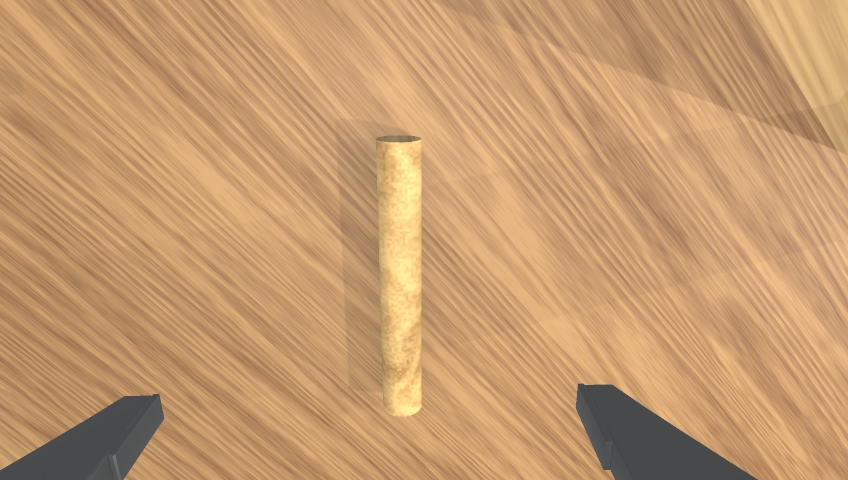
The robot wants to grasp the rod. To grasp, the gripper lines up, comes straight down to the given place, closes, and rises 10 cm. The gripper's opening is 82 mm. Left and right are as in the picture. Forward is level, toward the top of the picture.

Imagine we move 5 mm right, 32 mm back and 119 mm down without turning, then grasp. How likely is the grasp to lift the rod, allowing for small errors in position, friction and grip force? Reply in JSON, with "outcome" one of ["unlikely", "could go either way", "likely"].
{"outcome": "could go either way"}

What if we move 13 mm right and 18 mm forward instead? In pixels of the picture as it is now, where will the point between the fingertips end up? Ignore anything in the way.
[434, 319]

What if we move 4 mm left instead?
[352, 400]

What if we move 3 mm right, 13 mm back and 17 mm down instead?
[388, 404]
